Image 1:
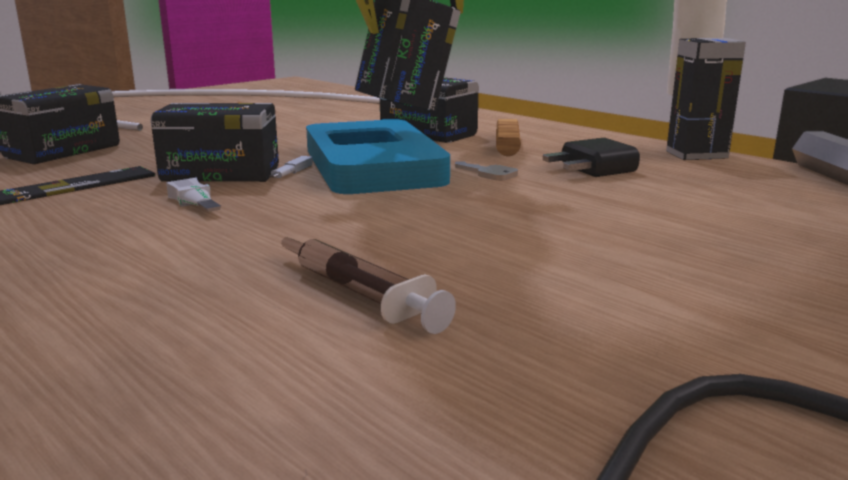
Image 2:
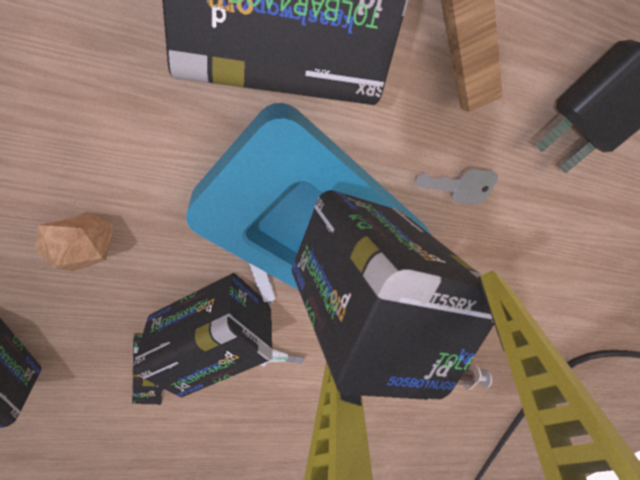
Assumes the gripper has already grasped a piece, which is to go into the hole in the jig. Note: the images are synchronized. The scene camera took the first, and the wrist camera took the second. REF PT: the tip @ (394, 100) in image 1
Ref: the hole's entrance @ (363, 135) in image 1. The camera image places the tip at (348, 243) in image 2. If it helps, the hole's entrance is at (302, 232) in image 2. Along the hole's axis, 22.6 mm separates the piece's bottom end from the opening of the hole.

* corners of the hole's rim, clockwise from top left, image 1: (326, 131), (387, 127), (402, 140), (336, 144)
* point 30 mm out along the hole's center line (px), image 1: (361, 89)
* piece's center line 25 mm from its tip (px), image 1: (404, 62)
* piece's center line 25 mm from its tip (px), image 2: (370, 273)
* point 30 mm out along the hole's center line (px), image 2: (308, 276)
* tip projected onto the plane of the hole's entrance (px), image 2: (339, 212)
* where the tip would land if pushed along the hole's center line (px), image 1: (395, 135)
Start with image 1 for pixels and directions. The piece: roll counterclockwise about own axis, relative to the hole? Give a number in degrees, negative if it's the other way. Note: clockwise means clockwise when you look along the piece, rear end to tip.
21
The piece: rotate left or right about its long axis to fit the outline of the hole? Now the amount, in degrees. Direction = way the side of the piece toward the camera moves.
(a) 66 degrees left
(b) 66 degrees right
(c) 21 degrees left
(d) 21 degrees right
c
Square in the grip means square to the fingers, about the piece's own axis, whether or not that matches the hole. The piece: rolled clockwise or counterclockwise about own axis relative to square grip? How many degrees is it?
22 degrees counterclockwise
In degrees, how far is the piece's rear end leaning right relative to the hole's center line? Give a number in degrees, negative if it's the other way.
15
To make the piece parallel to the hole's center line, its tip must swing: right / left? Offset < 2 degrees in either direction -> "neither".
right
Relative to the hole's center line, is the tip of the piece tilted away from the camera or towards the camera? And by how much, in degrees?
7 degrees towards
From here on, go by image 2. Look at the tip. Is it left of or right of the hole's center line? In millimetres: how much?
19 mm right
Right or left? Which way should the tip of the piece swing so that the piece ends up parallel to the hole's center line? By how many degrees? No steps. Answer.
11 degrees right
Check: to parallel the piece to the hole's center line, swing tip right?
yes
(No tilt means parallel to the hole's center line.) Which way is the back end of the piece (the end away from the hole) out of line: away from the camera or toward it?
Toward it
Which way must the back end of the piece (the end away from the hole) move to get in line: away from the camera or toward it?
Away from the camera
